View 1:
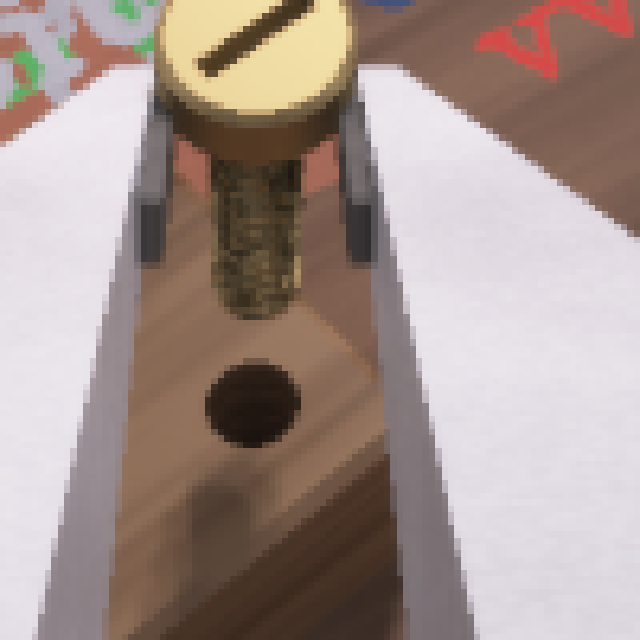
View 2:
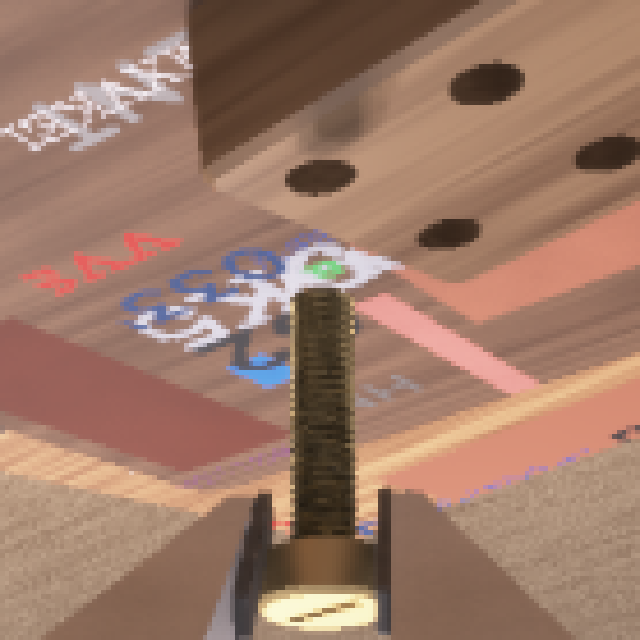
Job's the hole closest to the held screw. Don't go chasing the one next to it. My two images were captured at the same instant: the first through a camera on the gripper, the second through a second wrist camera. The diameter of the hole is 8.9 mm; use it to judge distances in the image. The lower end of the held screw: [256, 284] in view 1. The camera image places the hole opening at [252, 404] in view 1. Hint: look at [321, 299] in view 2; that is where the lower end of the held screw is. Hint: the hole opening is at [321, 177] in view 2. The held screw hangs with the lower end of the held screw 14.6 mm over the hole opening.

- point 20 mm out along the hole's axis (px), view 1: [226, 297]
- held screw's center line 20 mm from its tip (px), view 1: [256, 169]
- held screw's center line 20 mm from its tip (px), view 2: [323, 450]
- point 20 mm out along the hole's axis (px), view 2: [341, 322]
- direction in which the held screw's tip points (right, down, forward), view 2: [-0.02, -0.90, 0.44]
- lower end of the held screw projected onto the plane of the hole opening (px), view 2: [308, 196]
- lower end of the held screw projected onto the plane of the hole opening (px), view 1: [272, 361]
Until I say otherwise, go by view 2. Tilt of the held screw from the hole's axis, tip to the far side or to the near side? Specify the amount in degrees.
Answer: 3° to the far side
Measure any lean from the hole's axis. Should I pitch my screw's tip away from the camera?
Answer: No.
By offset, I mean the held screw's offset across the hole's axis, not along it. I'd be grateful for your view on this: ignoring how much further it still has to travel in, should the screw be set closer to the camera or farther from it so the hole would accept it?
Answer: closer
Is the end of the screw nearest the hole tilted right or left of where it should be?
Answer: right
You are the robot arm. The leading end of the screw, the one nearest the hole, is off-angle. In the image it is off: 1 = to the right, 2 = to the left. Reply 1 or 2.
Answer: 1
